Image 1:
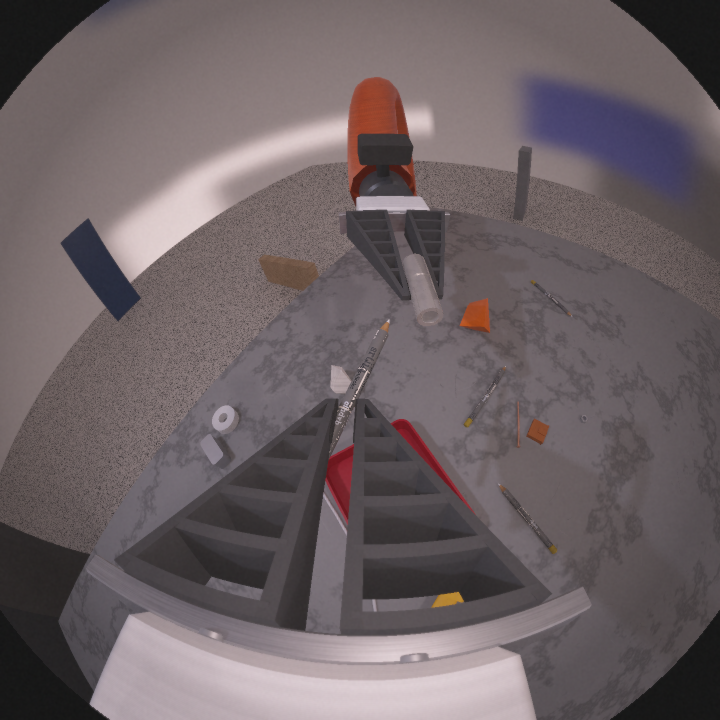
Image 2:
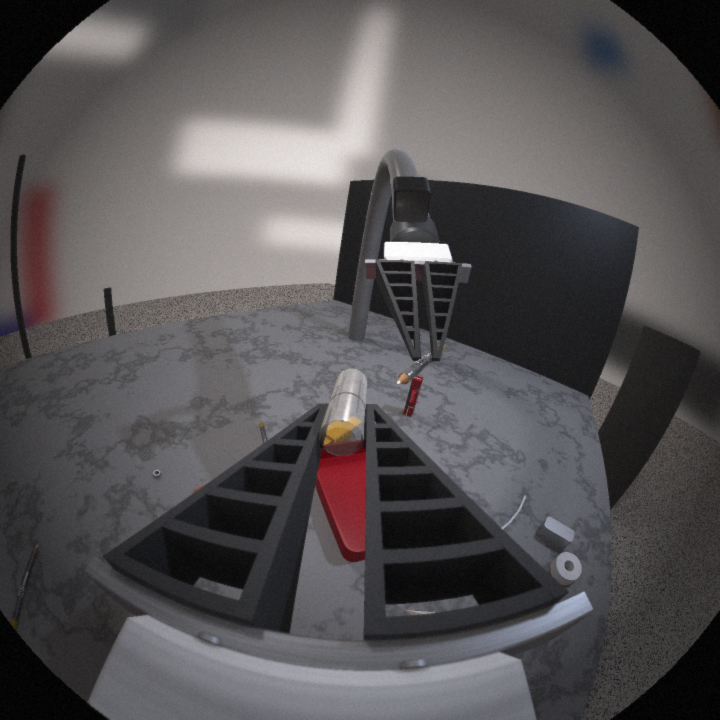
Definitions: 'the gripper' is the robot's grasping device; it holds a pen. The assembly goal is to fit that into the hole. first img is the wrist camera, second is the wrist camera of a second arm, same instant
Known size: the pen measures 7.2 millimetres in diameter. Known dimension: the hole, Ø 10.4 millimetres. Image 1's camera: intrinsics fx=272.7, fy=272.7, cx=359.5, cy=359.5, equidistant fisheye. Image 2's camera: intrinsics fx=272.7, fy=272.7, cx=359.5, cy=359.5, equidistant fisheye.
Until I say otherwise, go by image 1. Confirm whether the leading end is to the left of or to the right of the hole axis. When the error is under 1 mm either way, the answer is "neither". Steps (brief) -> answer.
Leading end at (389, 320), hole at (430, 317)
Gap along the axis ≈ 0.6 mm
Pushed straight in, it lands at (389, 319)
Its miss has a component of 40.8 px to the left
Scale that way ≈ 1.67 px/mm
Offset = 40.8 / 1.67 = 24.4 mm
=> Left
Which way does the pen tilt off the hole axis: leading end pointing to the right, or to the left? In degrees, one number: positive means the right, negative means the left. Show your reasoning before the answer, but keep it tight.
Leading end at (389, 320)
50 mm back along its center line: (354, 391)
If it were straight, that would be at (400, 396)
The difference has a component of 44.4 px to the left
At about 1.99 px/mm, that's 44.4 / 1.99 = 22.3 mm
Its back end leans asin(22.3 / 50) = 26° that way, so its leading end points to the right
=> 26
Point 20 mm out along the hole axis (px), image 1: (437, 343)
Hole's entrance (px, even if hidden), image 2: (351, 382)
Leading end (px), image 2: (397, 383)
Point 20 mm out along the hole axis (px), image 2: (354, 370)
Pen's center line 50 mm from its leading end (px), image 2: (423, 363)
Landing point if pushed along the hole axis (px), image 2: (397, 384)
